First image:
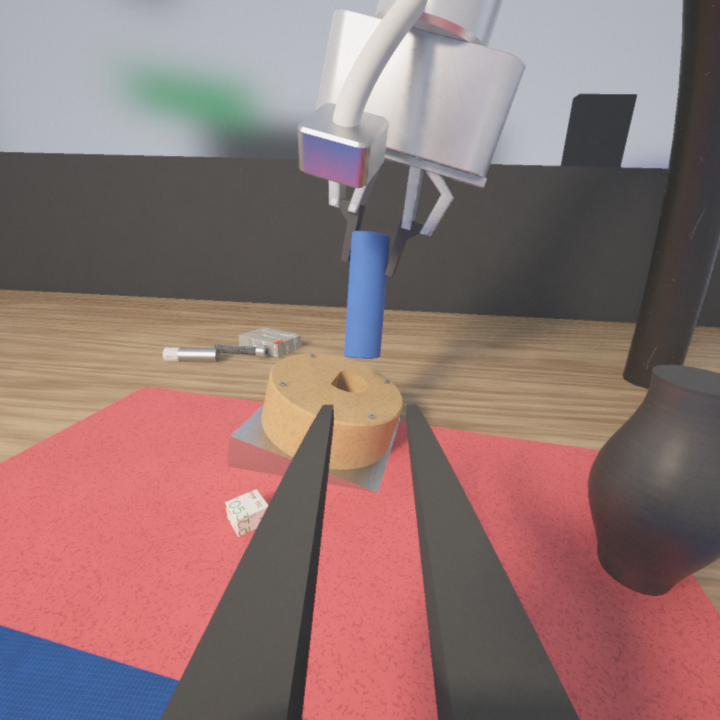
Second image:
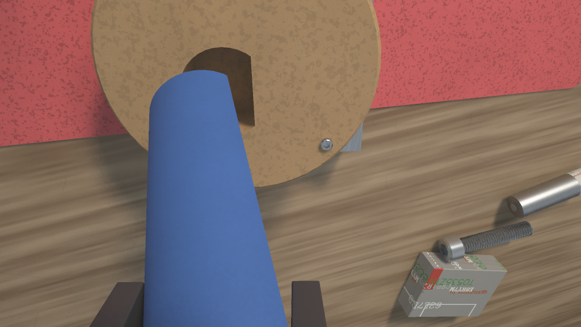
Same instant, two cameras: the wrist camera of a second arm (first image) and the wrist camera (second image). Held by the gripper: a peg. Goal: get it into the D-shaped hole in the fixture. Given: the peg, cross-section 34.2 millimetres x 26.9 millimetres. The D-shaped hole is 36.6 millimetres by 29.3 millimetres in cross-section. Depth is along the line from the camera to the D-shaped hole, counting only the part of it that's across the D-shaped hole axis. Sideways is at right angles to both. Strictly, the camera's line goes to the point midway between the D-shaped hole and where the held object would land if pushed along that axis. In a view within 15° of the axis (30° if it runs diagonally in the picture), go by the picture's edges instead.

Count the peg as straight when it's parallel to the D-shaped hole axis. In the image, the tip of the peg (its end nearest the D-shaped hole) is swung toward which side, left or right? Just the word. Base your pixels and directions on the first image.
right
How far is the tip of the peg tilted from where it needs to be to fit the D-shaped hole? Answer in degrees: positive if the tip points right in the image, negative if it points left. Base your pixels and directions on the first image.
+12°
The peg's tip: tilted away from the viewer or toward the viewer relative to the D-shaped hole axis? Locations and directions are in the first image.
Toward
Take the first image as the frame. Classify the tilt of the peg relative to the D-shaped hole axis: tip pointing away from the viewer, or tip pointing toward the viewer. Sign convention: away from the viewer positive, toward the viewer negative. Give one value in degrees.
-15
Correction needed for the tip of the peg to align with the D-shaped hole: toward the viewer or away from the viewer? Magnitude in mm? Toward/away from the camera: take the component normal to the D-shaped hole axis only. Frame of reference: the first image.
3 mm away
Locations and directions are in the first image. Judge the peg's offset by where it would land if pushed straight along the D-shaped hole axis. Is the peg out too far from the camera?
No
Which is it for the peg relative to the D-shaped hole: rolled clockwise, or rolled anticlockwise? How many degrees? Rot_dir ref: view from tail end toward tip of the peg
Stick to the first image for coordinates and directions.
1° anticlockwise
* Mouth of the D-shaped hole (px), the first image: [347, 381]
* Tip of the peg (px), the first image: [359, 355]
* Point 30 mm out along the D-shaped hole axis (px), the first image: [356, 349]
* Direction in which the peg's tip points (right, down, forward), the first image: [-0.07, 0.99, 0.14]
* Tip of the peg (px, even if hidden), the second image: [202, 113]
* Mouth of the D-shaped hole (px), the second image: [225, 93]
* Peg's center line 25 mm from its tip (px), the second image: [208, 161]
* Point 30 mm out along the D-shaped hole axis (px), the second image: [212, 124]
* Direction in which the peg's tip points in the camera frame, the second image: [-0.23, -0.66, 0.72]
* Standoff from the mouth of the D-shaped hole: 27 mm
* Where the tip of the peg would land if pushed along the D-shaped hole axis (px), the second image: [215, 87]
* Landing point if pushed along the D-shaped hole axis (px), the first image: [351, 384]
